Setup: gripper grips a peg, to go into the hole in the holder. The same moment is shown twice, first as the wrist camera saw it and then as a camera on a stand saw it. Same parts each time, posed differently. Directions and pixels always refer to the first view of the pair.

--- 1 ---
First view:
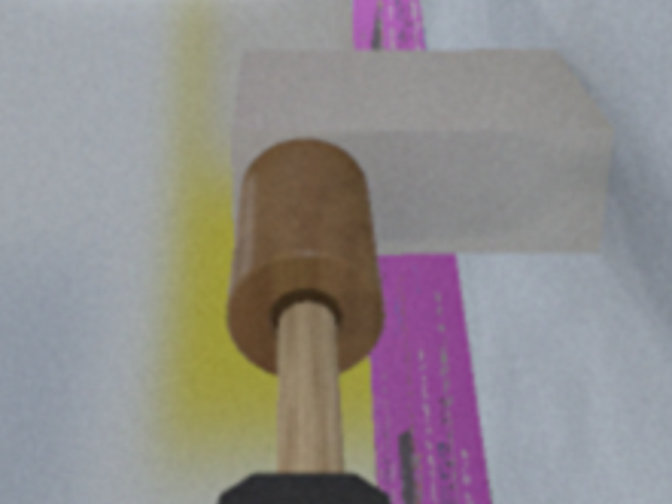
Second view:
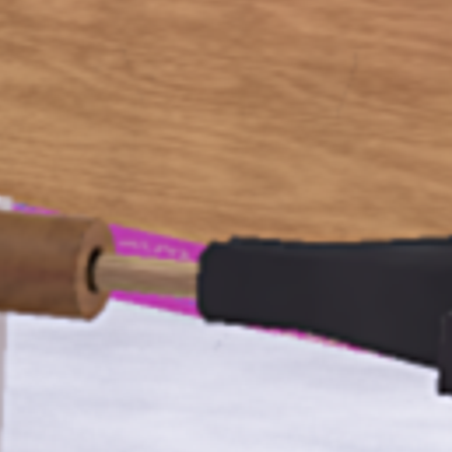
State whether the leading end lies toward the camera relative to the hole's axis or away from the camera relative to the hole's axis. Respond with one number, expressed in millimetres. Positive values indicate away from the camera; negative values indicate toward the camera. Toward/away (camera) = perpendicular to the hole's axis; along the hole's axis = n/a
-0.3

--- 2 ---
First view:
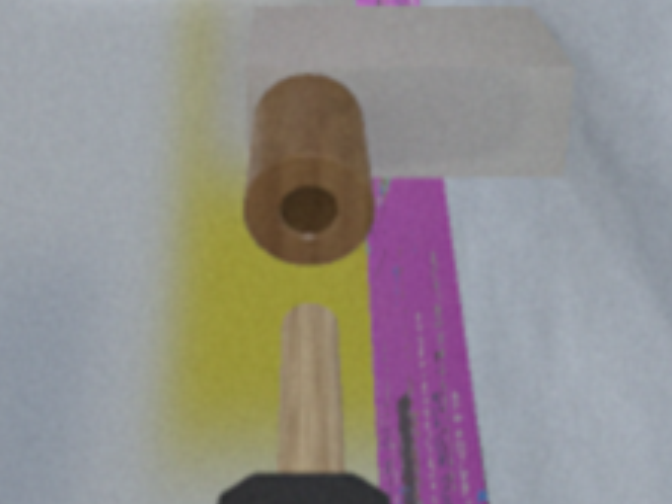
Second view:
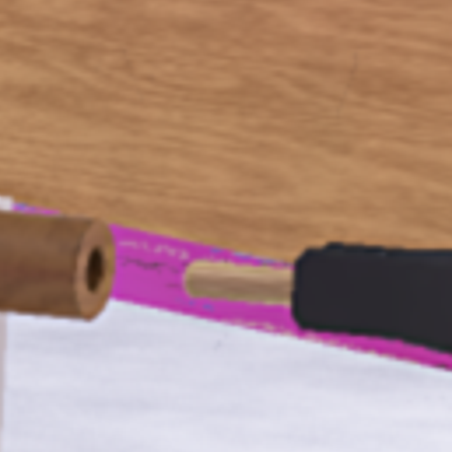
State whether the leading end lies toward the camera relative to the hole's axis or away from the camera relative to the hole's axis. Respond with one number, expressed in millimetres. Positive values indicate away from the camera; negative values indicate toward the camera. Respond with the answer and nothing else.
0.1

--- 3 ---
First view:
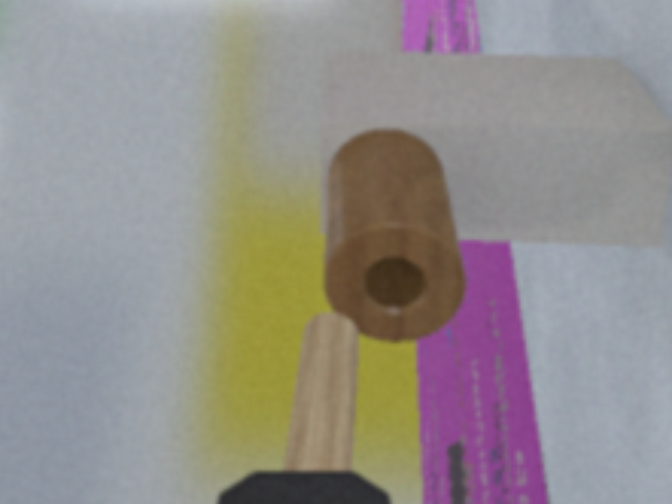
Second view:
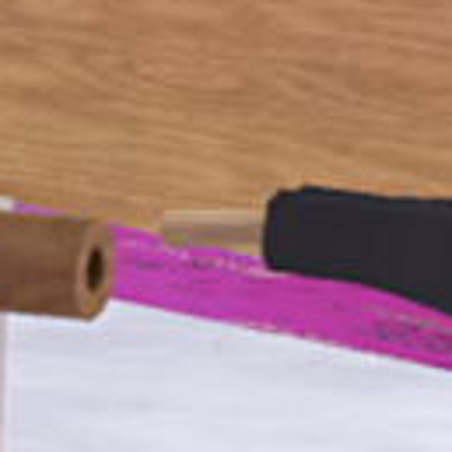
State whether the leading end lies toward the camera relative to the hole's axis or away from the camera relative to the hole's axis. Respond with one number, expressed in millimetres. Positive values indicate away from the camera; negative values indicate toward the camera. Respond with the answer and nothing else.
-3.4

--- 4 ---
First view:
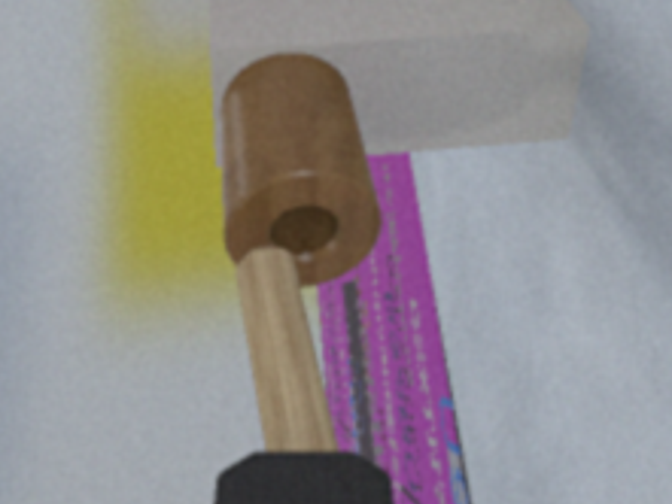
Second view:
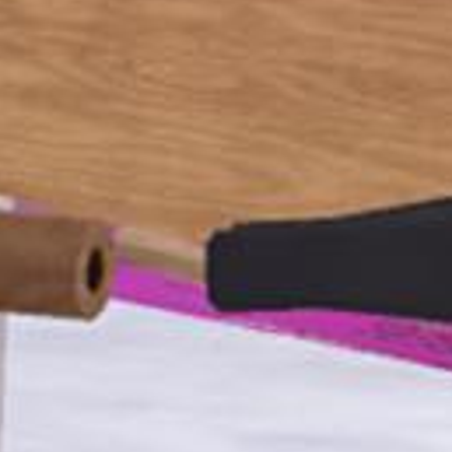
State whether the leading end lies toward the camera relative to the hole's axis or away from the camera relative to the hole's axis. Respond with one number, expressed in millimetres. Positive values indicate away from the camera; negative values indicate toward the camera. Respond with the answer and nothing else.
-1.3

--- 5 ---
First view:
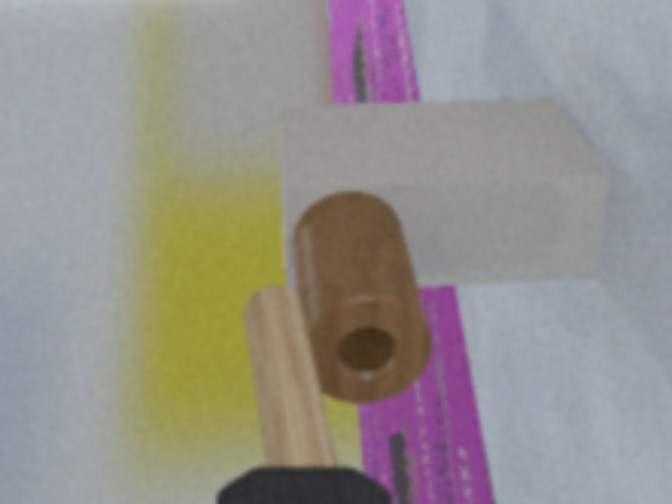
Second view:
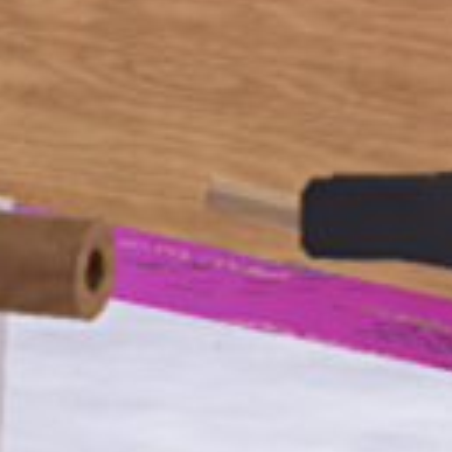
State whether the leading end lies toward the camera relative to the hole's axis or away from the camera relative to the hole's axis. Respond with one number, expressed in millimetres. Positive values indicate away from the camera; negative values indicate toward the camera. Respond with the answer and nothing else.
-21.1

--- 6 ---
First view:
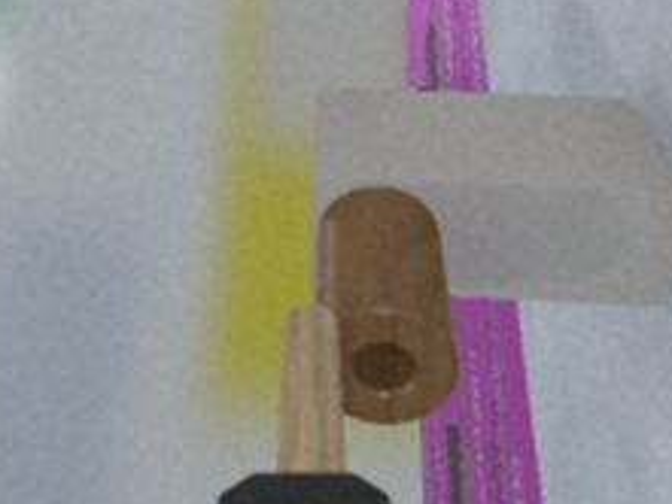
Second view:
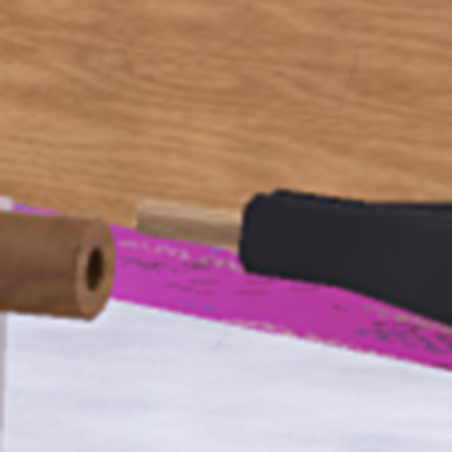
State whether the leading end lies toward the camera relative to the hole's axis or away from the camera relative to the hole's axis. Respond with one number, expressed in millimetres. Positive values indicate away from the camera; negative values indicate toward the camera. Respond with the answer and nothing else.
-10.2
